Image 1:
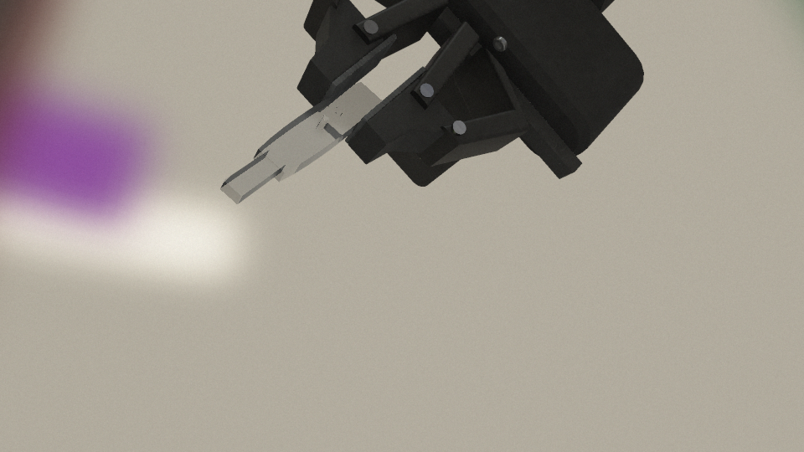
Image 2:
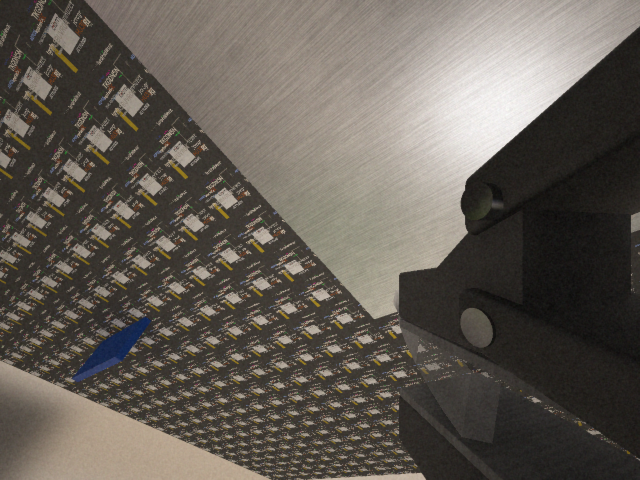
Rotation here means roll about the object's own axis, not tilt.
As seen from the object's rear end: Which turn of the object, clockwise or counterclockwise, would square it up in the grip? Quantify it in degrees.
7.8° counterclockwise
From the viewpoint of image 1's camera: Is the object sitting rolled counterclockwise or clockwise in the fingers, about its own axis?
counterclockwise
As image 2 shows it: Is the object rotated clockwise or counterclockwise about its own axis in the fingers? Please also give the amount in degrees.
7.8° clockwise
